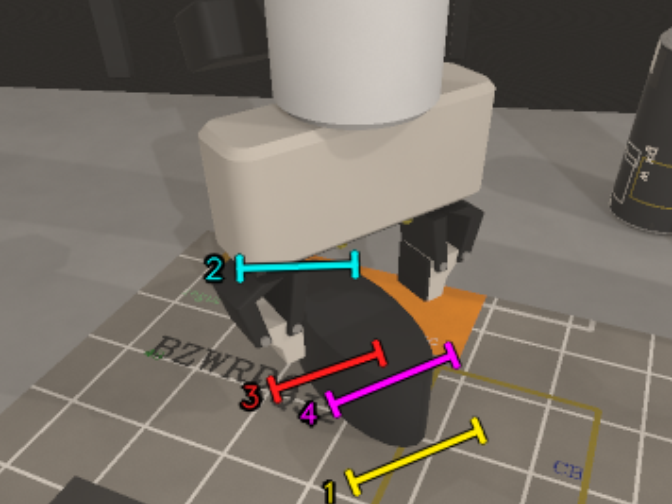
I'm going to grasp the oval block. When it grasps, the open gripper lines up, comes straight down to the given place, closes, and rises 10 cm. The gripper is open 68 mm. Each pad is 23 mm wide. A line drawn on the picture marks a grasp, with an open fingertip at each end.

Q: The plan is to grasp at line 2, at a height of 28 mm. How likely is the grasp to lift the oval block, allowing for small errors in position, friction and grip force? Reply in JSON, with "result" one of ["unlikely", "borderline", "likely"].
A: {"result": "unlikely"}
